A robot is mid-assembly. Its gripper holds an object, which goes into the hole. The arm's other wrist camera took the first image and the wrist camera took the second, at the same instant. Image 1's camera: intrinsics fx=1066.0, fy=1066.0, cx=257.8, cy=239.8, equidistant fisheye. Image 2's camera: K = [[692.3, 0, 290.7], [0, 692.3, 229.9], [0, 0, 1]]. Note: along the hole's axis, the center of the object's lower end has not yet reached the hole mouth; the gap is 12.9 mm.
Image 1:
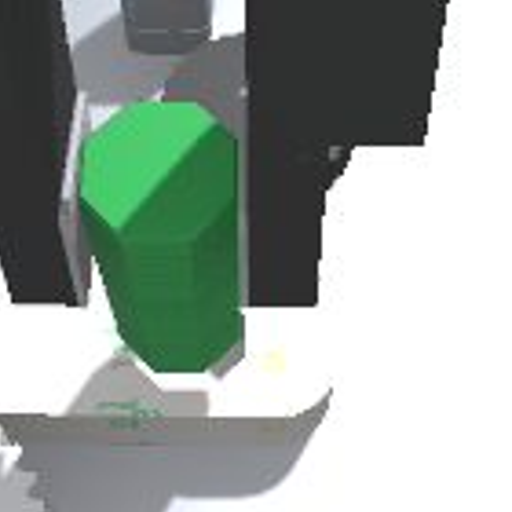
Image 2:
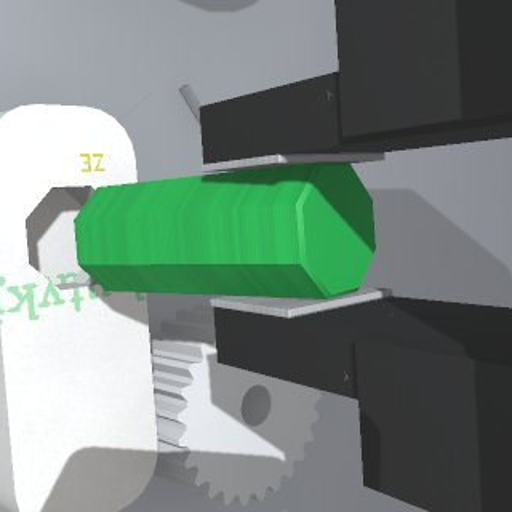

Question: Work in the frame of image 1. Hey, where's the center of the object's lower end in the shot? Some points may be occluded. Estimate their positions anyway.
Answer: (180, 317)
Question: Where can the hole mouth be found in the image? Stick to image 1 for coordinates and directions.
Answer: (186, 335)
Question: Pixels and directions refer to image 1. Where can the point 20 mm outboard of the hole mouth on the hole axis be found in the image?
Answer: (181, 286)
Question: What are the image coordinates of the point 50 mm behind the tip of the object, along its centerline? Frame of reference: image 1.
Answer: (162, 193)
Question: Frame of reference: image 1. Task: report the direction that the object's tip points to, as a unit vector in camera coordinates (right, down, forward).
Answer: [-0.01, 0.42, 0.91]
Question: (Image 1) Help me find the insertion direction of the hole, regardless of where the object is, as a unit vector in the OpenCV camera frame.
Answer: [-0.01, 0.52, 0.85]
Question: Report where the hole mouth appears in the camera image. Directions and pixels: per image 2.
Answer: (76, 237)
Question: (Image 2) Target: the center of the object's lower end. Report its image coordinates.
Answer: (117, 237)
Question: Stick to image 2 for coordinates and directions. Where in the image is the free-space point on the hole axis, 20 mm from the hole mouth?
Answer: (124, 236)
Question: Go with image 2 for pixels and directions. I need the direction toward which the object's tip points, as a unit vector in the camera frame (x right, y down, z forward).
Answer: [-0.79, 0.03, 0.61]
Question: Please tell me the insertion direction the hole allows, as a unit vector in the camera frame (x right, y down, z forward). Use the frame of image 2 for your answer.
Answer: [-0.71, 0.01, 0.70]
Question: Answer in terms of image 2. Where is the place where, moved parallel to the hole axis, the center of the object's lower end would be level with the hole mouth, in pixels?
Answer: (87, 238)
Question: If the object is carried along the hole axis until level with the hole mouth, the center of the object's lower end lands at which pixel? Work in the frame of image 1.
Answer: (184, 347)
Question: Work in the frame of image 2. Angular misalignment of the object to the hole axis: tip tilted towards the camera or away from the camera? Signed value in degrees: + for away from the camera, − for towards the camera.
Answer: -6.7
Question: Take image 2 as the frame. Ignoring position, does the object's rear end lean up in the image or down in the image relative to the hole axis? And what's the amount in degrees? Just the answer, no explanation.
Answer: Up, 1.0 degrees
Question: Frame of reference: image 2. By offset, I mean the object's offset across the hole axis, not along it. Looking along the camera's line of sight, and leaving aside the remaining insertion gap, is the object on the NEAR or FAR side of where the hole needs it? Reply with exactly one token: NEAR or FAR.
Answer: FAR
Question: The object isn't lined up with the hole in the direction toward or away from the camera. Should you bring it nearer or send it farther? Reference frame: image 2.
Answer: Nearer
